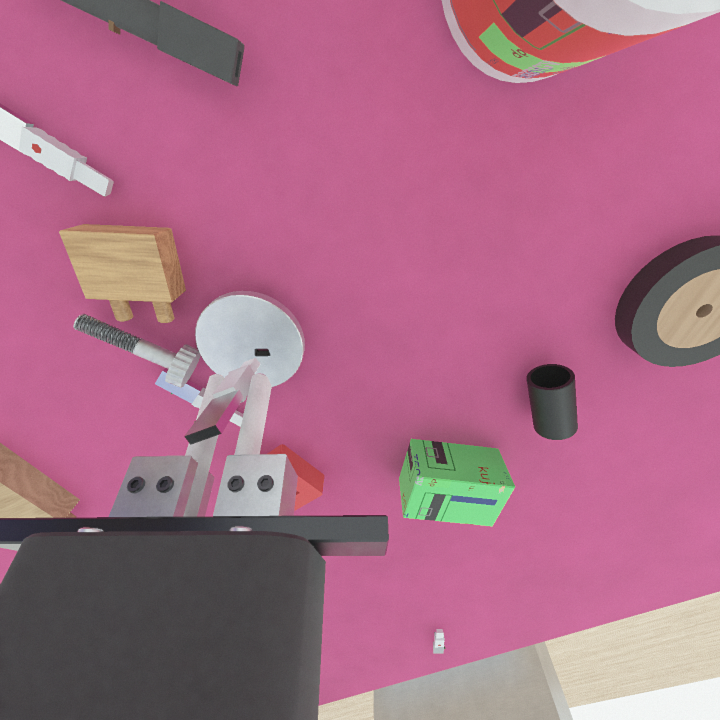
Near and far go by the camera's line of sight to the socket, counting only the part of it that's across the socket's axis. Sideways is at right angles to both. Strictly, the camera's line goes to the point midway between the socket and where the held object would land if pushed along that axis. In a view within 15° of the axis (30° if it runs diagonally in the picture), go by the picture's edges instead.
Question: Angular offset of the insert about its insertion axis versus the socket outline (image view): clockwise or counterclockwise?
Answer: counterclockwise
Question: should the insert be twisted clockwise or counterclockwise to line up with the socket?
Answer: clockwise
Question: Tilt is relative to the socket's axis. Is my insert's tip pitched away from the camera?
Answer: Yes.
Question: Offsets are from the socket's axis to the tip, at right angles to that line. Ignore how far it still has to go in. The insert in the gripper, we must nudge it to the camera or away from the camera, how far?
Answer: Away from the camera, 4.5 mm.
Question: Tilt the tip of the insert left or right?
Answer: Left
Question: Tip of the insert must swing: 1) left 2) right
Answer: 1
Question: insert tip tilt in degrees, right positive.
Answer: 3
